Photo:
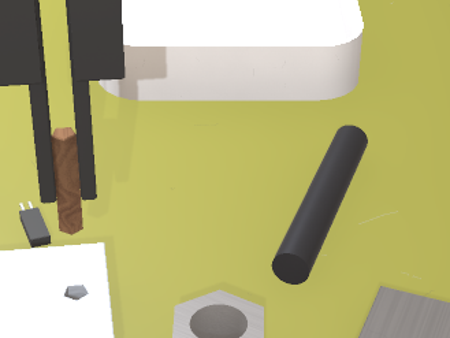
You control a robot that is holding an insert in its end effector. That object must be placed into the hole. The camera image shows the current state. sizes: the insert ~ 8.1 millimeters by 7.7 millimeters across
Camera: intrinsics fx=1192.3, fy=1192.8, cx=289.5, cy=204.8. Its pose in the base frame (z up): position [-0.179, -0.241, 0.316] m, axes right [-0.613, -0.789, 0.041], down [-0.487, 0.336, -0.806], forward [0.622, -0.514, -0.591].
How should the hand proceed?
It's lined up and straight, so push it straight in.

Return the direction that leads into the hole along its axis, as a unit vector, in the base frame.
[0.00, 0.00, -1.00]

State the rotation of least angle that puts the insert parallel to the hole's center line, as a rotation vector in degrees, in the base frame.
[0, 0, 0]

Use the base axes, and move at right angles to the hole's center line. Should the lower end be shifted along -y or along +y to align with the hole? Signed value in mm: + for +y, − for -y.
0.0

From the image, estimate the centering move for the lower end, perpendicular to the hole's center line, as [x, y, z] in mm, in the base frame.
[0.4, 0.0, 0.0]

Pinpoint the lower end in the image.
[71, 228]

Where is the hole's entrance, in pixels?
[76, 291]

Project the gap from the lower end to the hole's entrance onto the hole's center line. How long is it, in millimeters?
28.9 mm

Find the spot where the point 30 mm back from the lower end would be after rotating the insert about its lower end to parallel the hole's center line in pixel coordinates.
[65, 156]

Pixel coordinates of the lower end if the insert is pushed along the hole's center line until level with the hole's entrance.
[76, 292]
